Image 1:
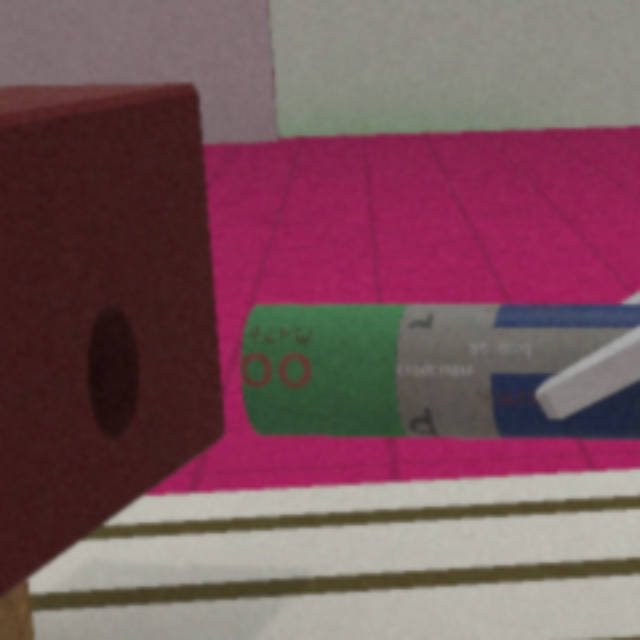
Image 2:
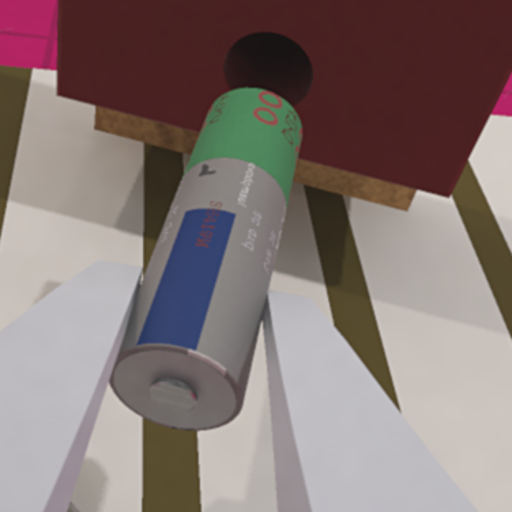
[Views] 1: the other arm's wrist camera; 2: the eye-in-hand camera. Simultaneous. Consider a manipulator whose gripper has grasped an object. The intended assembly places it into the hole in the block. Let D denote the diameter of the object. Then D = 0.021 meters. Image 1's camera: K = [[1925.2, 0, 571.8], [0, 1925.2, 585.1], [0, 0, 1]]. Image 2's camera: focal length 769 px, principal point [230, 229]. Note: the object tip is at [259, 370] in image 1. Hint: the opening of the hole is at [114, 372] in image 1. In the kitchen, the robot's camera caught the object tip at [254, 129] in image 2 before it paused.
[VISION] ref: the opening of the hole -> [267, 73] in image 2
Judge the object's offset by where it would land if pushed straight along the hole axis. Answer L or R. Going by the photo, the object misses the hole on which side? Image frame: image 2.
R

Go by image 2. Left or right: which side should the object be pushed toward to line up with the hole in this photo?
left

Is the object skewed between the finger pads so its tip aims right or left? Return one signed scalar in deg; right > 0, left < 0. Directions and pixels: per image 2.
6.1
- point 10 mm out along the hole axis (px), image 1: [173, 373]
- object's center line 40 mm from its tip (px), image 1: [506, 371]
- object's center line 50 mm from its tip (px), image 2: [203, 295]
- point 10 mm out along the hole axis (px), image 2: [260, 95]
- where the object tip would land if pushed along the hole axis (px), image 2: [271, 72]
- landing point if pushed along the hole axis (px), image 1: [115, 369]
